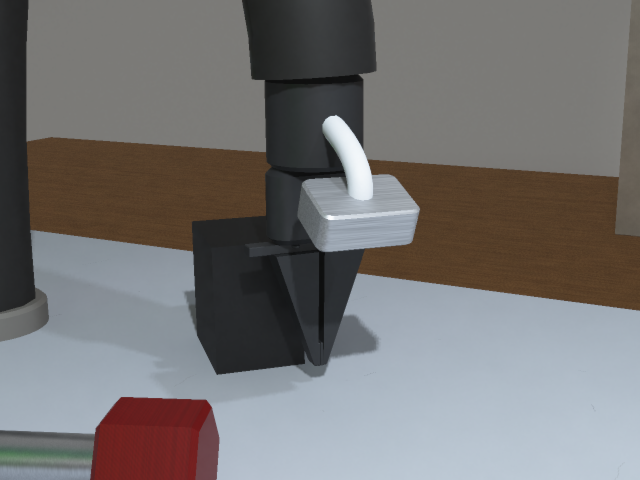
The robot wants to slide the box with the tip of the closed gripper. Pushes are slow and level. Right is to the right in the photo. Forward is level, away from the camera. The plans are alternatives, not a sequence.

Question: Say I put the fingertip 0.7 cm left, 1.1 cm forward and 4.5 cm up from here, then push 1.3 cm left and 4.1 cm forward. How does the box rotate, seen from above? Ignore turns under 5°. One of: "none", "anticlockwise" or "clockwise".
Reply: anticlockwise

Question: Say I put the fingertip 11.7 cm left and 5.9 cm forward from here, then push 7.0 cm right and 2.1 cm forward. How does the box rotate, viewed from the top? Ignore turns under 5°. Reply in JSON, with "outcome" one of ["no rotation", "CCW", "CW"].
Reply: {"outcome": "CW"}

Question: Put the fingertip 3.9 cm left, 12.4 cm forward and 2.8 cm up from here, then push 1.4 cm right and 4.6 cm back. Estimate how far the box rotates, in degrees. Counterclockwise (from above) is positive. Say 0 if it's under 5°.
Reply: -16

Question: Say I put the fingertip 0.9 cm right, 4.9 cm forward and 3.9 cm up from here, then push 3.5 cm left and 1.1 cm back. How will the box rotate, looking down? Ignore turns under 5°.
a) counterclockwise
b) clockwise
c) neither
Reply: b

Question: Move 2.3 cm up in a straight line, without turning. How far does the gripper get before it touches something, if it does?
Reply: All the way
